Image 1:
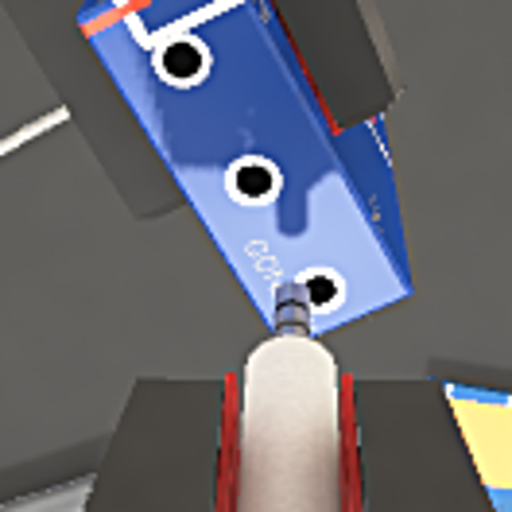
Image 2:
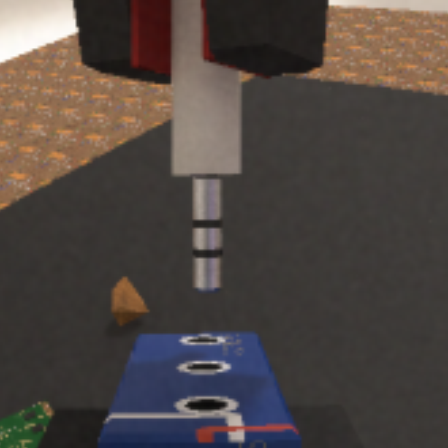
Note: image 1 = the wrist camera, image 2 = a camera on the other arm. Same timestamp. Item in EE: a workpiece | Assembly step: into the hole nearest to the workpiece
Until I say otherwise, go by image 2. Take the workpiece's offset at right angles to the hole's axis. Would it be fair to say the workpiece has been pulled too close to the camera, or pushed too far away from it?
pulled
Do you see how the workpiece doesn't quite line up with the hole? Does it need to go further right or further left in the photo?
It needs to go further left.
